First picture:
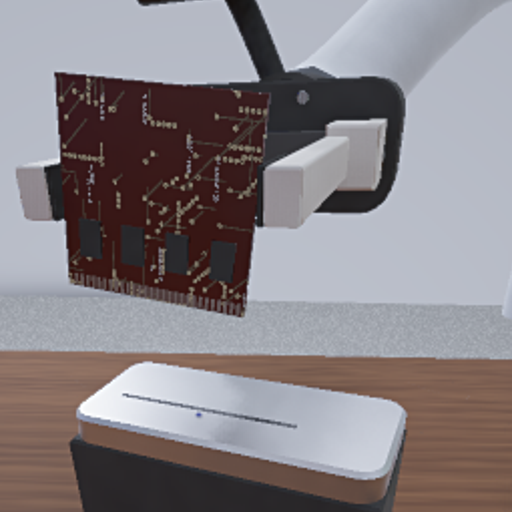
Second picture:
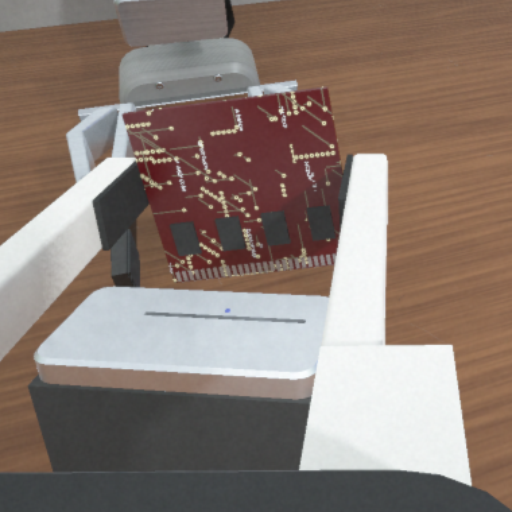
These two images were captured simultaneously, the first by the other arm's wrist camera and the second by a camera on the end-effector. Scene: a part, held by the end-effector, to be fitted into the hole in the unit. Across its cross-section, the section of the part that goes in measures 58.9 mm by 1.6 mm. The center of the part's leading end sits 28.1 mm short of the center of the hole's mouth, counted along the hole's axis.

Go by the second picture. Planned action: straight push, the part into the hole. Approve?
No. Tilt the part's back end 7° to the right, pivoting on its leading end. Turn it 6° clockwise, as seen from its back end. Move the part 15 mm to the left and 21 mm away from the viewer. Then push it straight in.
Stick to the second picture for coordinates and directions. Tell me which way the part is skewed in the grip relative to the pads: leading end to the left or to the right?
Right
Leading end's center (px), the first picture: [154, 299]
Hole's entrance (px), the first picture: [204, 409]
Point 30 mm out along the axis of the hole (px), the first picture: [199, 315]
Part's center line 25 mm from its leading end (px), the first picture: [155, 214]
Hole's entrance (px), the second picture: [223, 317]
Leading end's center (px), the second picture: [266, 271]
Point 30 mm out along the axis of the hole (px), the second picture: [213, 243]
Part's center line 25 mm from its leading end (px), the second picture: [248, 200]
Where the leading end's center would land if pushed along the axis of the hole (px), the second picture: [273, 344]
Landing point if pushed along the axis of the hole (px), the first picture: [161, 381]
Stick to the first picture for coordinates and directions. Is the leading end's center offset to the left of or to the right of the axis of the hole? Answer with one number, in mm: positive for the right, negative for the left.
-13
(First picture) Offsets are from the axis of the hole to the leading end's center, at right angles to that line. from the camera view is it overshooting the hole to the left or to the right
to the left
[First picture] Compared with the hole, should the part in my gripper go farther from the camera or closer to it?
It should go closer to the camera.
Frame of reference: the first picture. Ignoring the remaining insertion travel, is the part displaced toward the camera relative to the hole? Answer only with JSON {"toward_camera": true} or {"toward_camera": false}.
{"toward_camera": false}
